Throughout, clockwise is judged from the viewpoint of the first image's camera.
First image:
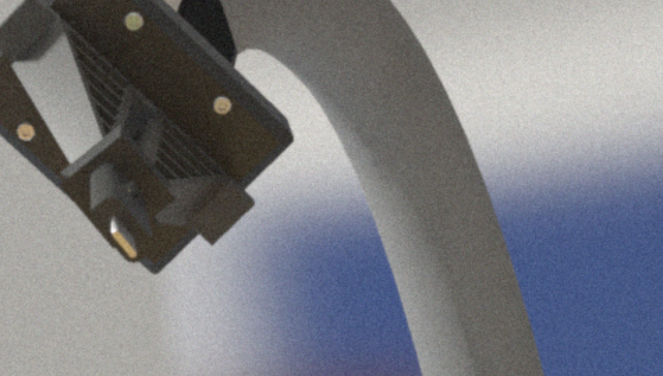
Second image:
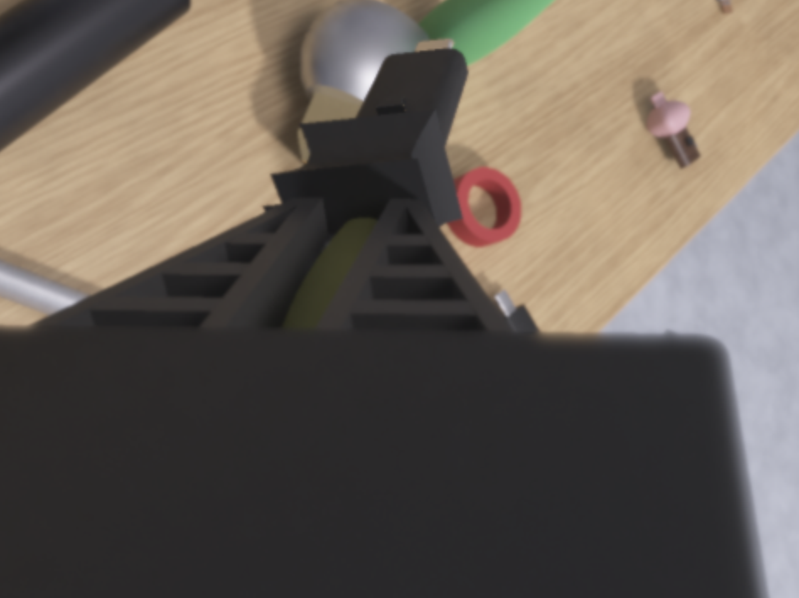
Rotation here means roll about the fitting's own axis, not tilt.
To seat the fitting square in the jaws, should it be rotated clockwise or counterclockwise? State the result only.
Counterclockwise
